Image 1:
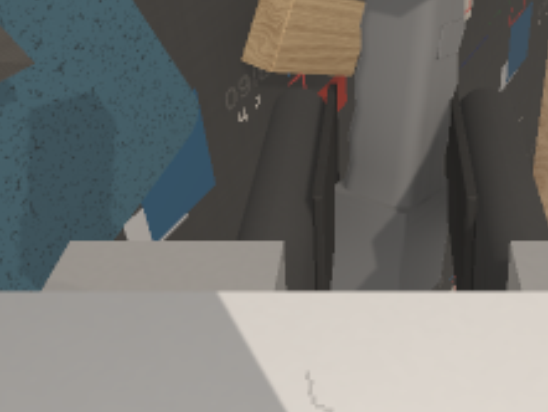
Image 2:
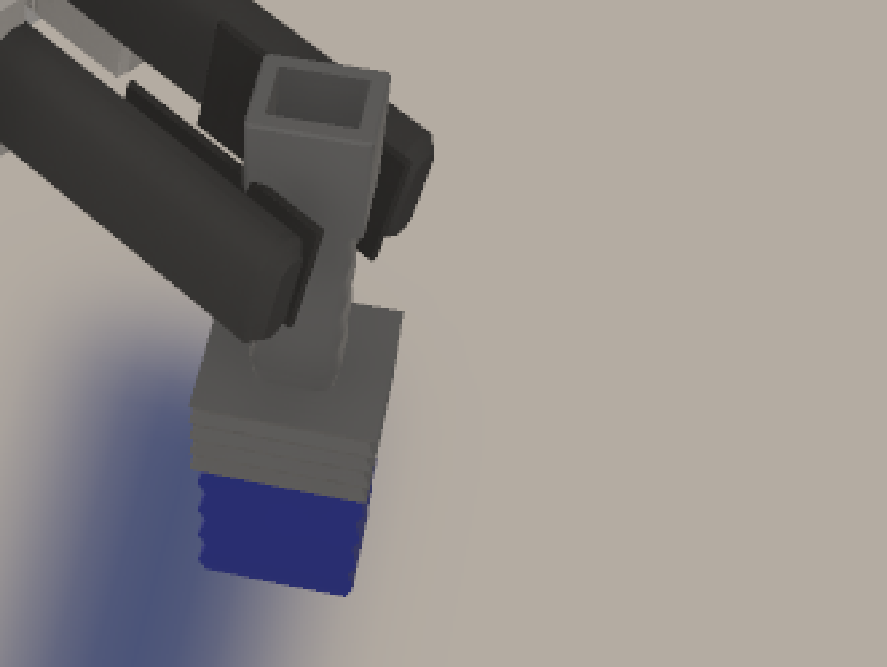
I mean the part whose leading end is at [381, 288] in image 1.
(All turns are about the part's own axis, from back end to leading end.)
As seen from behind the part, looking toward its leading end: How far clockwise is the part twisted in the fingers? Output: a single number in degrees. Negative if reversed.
29
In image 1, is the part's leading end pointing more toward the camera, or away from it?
away
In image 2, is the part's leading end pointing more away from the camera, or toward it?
toward
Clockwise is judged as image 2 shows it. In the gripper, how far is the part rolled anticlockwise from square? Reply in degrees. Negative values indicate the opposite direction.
29
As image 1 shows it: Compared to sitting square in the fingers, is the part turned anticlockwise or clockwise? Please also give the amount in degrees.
clockwise, 29 degrees
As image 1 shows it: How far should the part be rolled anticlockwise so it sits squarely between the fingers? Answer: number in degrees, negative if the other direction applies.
29
